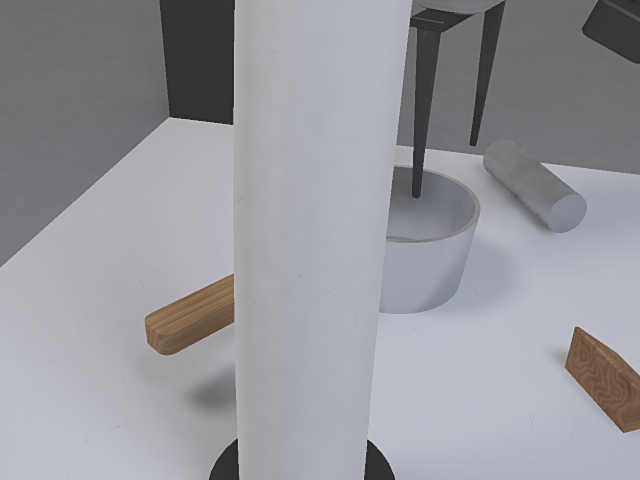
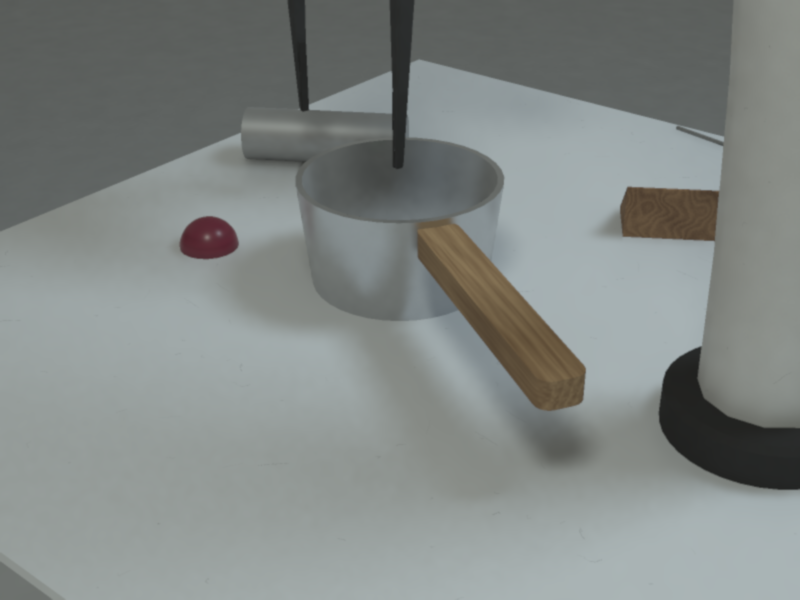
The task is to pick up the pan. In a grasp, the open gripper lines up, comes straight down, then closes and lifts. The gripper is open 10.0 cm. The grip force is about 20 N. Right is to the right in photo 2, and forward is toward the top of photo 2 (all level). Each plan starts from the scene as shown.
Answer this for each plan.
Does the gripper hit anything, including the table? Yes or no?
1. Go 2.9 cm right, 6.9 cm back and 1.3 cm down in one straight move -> Yes
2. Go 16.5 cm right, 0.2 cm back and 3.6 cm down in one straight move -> Yes
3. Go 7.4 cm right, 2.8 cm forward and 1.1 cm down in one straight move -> Yes
